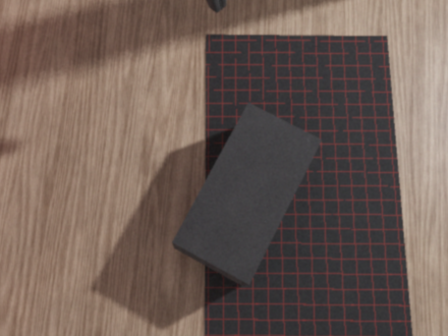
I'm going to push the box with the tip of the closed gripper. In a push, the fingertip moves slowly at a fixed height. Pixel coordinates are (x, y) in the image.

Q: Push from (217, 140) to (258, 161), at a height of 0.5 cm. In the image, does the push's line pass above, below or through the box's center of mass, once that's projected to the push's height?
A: Above it

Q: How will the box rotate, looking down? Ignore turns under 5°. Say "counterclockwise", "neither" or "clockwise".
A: clockwise
